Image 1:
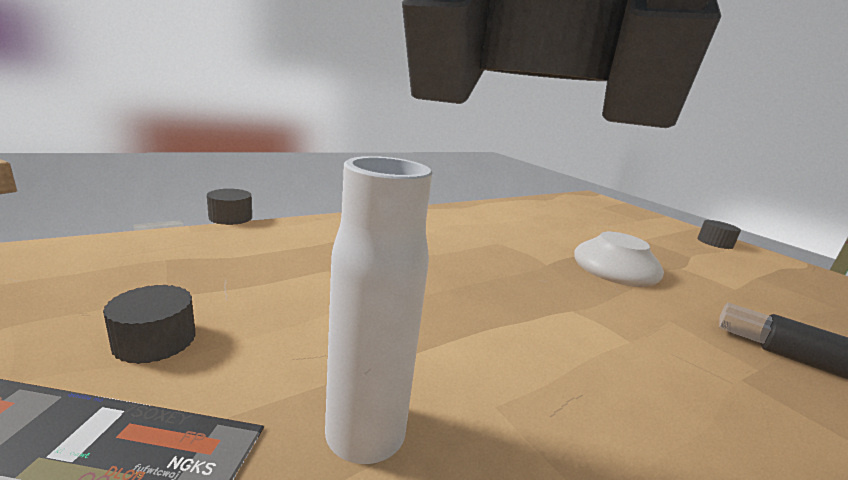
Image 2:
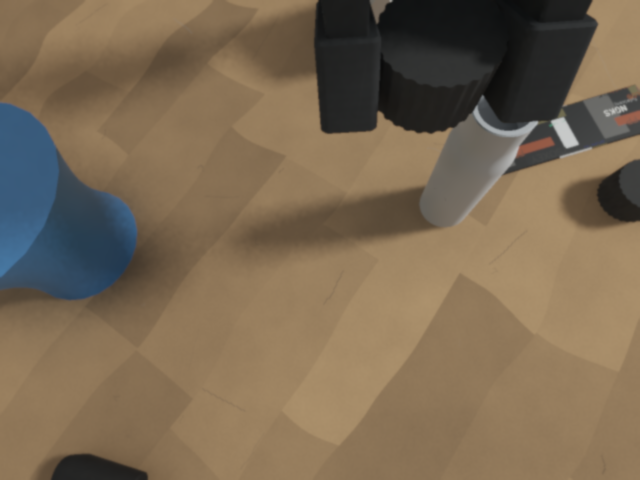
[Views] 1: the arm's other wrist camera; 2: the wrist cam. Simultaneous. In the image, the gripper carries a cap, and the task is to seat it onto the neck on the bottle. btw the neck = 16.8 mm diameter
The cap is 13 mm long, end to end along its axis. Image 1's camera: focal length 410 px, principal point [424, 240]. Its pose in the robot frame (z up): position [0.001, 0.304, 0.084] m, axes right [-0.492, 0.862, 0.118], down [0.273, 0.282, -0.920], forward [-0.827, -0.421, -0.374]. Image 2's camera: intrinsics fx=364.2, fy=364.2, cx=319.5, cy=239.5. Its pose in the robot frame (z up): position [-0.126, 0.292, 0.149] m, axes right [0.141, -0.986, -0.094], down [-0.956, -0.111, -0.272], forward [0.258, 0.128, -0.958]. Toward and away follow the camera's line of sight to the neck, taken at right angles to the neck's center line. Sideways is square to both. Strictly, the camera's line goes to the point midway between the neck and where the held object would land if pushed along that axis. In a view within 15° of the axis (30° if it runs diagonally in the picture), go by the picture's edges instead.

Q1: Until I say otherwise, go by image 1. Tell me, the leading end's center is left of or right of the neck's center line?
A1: right
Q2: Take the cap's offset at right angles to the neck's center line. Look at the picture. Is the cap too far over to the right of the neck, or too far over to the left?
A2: right
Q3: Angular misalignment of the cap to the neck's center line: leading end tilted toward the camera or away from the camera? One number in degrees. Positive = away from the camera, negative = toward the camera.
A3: -1
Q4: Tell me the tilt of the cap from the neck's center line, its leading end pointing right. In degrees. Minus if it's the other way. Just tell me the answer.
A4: 1
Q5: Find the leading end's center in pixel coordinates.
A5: [542, 75]
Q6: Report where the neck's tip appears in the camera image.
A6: [388, 165]
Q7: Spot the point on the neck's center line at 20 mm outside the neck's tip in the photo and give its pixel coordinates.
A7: [398, 51]
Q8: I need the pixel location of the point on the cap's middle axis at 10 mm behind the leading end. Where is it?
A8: [554, 9]
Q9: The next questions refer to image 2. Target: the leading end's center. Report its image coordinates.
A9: [424, 86]
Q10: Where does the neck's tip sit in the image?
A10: [506, 106]
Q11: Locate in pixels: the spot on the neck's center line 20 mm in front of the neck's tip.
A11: [546, 43]
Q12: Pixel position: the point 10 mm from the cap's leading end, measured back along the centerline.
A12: [436, 46]
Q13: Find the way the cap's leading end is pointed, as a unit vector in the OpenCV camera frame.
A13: [0.07, 0.27, 0.96]
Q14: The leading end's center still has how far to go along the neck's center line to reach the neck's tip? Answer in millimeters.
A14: 19.1 mm
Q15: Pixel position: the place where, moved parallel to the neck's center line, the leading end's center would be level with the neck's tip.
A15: [410, 137]
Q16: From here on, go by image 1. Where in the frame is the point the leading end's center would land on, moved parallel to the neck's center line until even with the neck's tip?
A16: [519, 183]
